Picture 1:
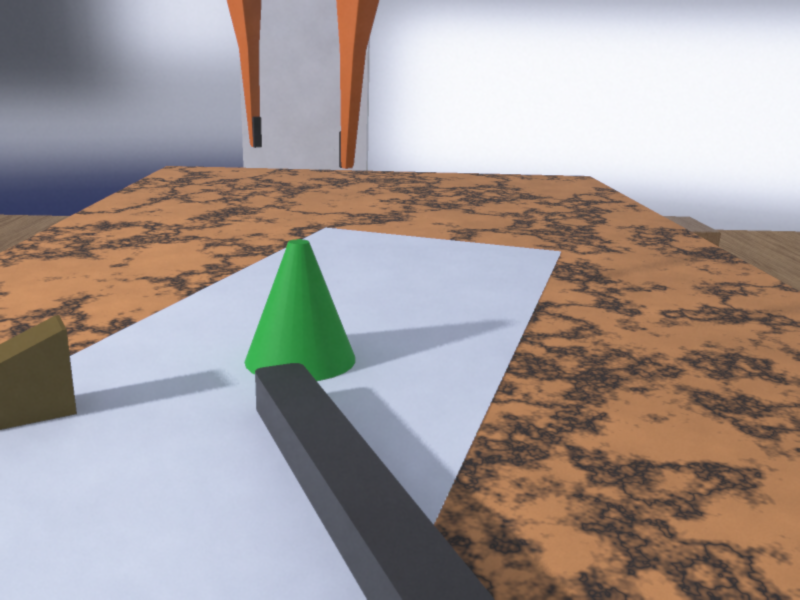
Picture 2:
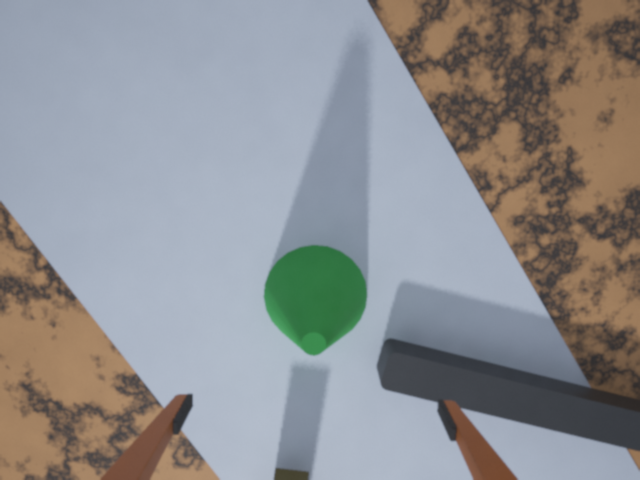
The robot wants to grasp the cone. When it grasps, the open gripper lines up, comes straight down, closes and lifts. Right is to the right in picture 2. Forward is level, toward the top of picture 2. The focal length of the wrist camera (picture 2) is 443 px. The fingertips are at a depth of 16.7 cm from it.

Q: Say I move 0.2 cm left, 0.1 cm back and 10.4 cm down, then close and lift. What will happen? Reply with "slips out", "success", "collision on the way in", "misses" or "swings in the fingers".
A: success
